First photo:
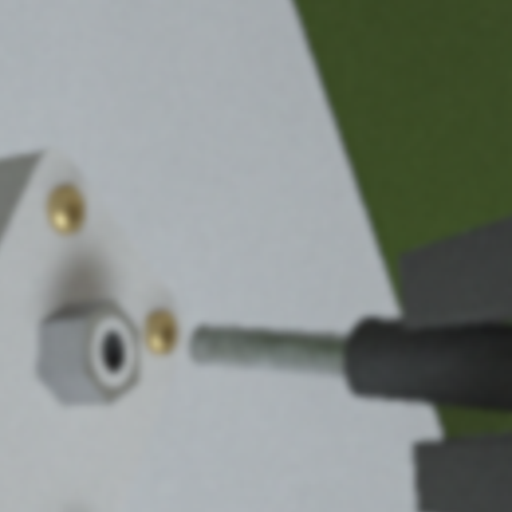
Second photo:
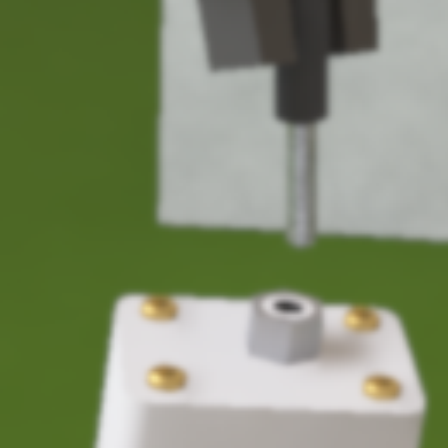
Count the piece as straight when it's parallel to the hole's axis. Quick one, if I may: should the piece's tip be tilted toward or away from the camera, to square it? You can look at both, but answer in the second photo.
Toward
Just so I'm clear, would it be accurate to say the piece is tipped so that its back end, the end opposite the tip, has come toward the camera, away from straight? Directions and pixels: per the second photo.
Yes
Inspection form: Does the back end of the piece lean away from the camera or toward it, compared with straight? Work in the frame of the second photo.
The back end leans 2° toward the camera.
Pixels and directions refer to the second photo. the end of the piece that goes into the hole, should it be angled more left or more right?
left
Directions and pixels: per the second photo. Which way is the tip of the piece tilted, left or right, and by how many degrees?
Right, 8 degrees
